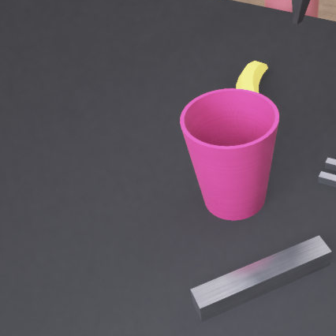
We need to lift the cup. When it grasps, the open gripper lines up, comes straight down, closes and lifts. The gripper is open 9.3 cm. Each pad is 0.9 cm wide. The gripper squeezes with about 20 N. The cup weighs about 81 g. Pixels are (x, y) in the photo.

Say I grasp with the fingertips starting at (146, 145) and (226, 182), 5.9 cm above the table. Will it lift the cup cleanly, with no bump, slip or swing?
No
